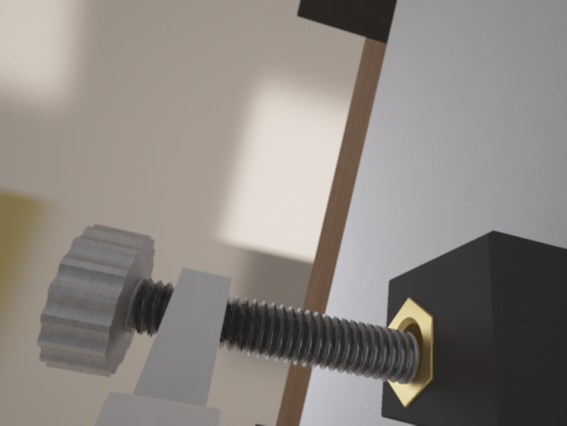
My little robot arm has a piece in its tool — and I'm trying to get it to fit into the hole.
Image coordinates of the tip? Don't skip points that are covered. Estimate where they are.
(407, 357)

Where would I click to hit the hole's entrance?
(406, 349)

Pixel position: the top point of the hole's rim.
(409, 322)

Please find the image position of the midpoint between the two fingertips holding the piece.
(200, 309)

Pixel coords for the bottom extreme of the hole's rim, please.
(403, 377)

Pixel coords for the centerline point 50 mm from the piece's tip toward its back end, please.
(281, 332)

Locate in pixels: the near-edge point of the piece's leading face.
(419, 360)

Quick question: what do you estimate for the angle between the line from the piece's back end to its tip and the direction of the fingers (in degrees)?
89.9 degrees

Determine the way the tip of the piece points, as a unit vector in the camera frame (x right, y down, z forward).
[0.96, 0.23, 0.13]

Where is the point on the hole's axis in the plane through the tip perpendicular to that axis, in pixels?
(403, 348)

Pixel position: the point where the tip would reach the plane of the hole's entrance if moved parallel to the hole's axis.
(410, 358)

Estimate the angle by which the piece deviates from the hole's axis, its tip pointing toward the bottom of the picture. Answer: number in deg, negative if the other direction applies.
0.0

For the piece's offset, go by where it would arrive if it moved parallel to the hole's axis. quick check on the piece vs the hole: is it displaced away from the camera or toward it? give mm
toward the camera, 3.5 mm

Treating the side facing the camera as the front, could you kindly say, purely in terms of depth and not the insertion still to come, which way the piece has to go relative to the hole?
Toward the back

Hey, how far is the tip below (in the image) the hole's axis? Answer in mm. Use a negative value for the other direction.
3.0

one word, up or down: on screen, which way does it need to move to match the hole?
up

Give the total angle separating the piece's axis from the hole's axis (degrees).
0.2 degrees
